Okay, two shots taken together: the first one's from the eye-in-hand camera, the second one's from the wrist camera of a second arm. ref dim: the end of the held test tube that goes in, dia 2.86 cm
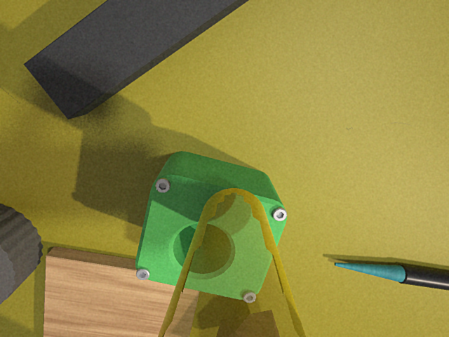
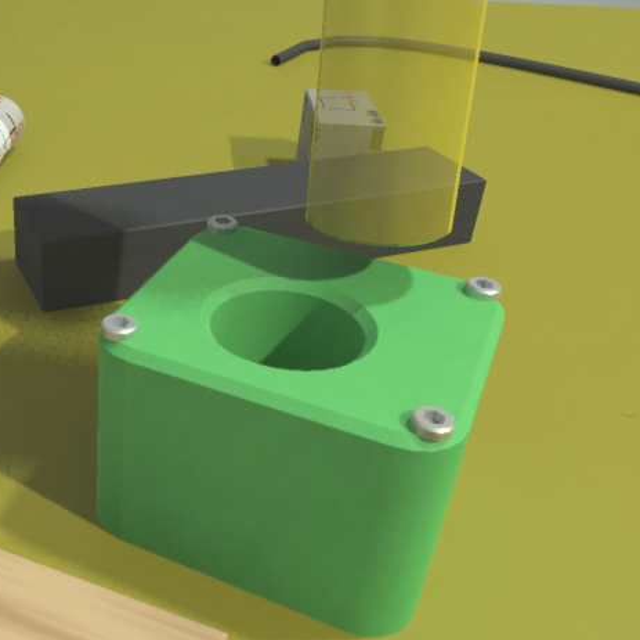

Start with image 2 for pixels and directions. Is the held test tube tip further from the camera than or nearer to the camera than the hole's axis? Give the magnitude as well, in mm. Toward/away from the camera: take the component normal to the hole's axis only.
24.4 mm further
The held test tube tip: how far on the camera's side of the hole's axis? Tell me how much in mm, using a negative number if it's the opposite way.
-24.4
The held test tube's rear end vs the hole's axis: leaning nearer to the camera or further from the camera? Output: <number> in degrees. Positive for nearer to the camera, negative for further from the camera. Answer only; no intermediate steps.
-8
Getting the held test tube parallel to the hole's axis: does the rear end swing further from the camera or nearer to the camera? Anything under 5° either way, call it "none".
Nearer
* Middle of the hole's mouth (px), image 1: (202, 251)
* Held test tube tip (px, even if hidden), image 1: (233, 219)
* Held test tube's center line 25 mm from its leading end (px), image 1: (233, 242)
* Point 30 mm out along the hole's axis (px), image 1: (198, 294)
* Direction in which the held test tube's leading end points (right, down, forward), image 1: [0.04, -0.17, 0.99]
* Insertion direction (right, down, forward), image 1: [-0.02, -0.30, 0.95]
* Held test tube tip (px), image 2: (376, 225)
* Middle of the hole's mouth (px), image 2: (288, 320)
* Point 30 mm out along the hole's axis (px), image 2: (310, 172)
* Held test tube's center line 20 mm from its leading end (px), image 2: (388, 126)
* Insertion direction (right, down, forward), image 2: [-0.03, 0.84, 0.54]
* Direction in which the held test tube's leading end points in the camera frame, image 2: [0.00, 0.91, 0.41]
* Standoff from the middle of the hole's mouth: 10.7 mm
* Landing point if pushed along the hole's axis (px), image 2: (367, 272)
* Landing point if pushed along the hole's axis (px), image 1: (232, 208)
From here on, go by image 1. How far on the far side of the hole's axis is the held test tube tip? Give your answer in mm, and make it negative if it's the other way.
-23.7
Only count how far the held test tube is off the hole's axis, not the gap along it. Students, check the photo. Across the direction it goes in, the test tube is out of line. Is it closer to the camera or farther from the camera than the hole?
Closer
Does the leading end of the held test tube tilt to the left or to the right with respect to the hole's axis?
Right
